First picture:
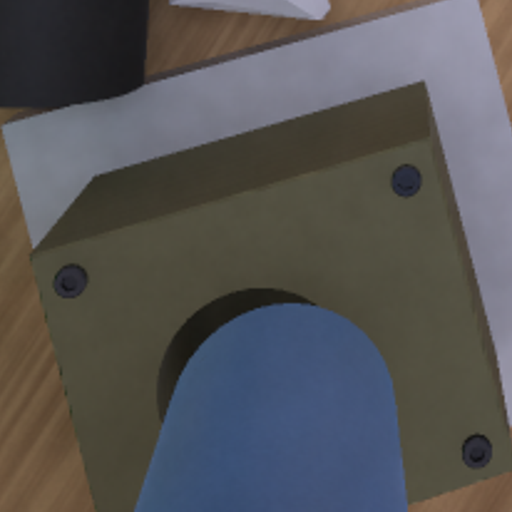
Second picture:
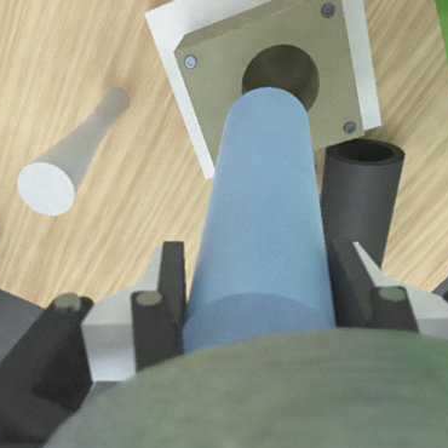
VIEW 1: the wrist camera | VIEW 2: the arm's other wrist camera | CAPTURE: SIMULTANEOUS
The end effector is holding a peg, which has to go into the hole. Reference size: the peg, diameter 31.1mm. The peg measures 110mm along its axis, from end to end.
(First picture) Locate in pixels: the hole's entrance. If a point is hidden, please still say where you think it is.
[256, 386]
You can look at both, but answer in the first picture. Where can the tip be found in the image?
[283, 419]
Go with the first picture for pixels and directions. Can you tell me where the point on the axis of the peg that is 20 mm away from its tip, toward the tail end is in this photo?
[276, 486]
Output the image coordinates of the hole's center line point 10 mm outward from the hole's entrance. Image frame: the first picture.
[249, 417]
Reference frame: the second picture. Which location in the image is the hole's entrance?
[280, 86]
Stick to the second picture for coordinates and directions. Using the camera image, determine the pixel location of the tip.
[266, 130]
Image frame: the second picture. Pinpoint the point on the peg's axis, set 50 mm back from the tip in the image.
[263, 198]
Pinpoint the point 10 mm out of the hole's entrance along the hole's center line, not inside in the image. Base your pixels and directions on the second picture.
[281, 93]
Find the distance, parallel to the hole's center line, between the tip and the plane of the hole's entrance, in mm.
28.5 mm
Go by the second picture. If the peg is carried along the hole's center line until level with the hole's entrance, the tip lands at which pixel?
[263, 108]
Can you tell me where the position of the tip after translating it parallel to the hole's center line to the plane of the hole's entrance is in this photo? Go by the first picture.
[299, 333]
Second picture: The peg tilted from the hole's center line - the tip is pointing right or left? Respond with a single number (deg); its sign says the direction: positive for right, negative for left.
2
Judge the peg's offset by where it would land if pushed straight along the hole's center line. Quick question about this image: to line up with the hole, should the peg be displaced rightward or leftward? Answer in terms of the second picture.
It should be displaced rightward.
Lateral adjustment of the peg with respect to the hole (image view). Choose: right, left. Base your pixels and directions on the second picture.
Right
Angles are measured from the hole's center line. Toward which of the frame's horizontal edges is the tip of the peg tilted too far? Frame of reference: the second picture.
Toward the top edge
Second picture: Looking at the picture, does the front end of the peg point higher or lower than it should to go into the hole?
higher
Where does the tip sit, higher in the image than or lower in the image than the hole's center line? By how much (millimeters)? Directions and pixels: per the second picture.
Lower, 8.7 mm
